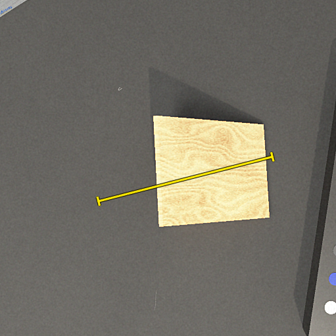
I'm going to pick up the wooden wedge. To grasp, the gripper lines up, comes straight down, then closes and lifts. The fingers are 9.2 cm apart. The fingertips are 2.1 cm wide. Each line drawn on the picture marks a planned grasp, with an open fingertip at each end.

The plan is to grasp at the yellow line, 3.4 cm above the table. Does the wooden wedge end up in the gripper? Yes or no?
No
